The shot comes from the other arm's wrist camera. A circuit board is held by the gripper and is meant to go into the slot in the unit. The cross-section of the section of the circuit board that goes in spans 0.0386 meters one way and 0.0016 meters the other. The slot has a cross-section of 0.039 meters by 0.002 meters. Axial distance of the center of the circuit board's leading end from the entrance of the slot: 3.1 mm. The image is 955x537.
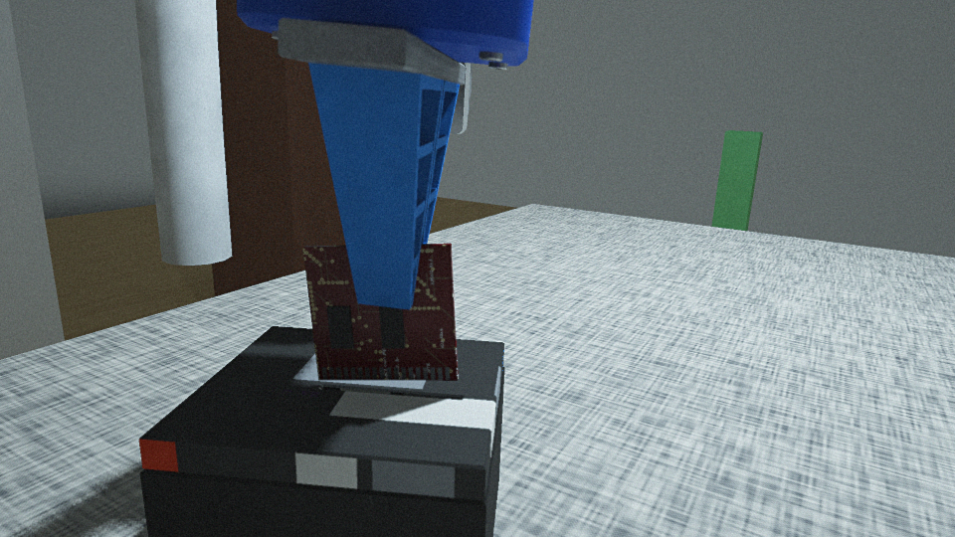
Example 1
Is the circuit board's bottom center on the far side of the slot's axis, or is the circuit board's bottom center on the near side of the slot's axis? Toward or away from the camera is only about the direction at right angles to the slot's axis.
Far side
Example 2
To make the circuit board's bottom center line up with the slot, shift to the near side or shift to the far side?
Near side
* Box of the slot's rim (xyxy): [320, 384, 462, 399]
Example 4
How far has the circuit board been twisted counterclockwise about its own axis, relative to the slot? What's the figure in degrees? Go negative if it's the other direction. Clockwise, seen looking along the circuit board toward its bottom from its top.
+1
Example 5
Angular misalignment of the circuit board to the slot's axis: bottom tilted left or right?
Right
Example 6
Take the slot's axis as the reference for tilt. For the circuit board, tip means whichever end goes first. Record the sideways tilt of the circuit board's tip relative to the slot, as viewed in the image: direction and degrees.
Right, 4°
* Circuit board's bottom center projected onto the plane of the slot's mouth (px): (388, 389)
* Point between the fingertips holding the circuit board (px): (387, 300)
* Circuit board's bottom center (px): (388, 379)
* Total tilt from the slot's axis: 4°
